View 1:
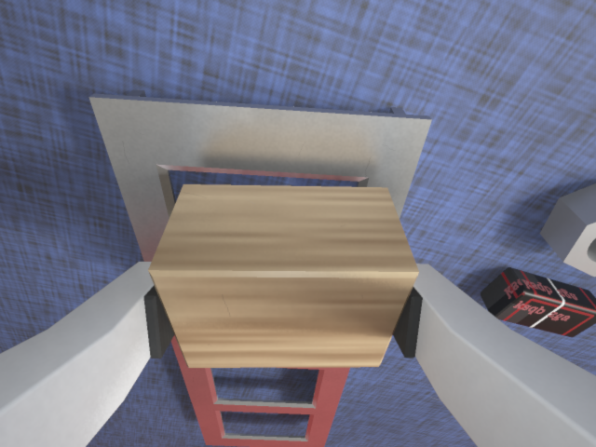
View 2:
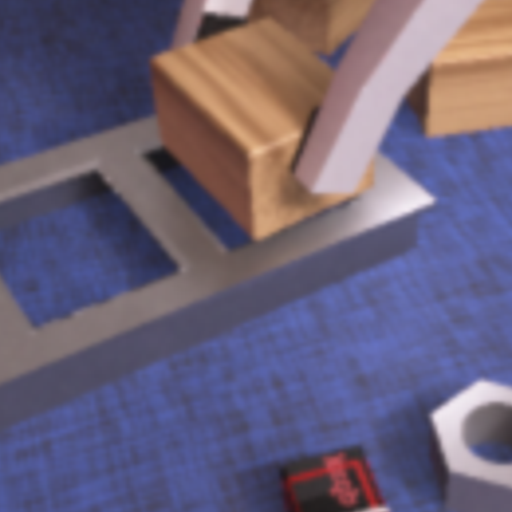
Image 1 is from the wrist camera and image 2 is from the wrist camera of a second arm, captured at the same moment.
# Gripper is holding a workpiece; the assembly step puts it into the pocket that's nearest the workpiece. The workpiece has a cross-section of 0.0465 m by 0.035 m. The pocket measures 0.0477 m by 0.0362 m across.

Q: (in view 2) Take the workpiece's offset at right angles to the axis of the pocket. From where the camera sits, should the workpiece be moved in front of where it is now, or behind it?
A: behind
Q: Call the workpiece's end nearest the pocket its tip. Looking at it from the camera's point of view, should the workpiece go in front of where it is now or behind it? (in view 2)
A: behind
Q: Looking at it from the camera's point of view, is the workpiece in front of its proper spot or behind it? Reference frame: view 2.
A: front
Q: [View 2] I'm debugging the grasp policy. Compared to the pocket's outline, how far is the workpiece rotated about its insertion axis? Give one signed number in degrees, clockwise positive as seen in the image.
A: -1.7°
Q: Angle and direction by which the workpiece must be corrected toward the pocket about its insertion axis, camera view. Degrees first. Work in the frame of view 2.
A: 1.7° clockwise
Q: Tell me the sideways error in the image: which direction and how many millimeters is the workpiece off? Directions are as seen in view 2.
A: Right, 5.6 mm
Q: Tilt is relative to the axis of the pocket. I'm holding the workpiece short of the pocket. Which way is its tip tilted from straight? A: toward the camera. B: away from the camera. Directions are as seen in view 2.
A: B
